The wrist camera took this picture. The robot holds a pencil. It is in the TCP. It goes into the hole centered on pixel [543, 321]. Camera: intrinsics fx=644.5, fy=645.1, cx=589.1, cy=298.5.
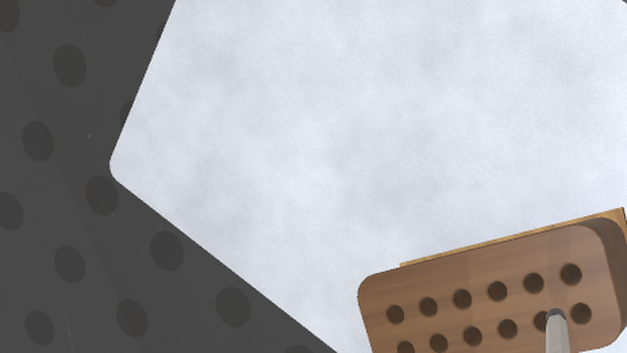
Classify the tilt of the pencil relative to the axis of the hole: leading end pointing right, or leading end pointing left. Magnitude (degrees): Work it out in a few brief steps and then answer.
Leading end at (555, 317)
30 mm back along its center line: (556, 336)
If it were straight, that would be at (530, 336)
The difference has a component of 25.5 px right
At about 2.96 px/mm, that's 25.5 / 2.96 = 8.6 mm
Its tail end leans asin(8.6 / 30) = 17° that way, so its leading end points left
Answer: Left, 17°
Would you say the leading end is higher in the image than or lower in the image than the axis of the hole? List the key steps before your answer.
Leading end at (555, 317), hole at (543, 321)
Gap along the axis ≈ 3.0 mm
Pushed straight in, it lands at (558, 315)
Its miss has a component of 6.8 px toward the top of the picture
Scale that way ≈ 2.61 px/mm
Offset = 6.8 / 2.61 = 2.6 mm
Answer: Higher
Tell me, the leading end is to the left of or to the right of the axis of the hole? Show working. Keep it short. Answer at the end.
Leading end at (555, 317), hole at (543, 321)
Gap along the axis ≈ 3.0 mm
Pushed straight in, it lands at (558, 315)
Its miss has a component of 15.0 px right
Scale that way ≈ 2.57 px/mm
Offset = 15.0 / 2.57 = 5.8 mm
Answer: Right
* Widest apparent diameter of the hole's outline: 21 px
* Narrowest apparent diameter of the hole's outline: 19 px
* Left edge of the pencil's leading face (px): (548, 317)
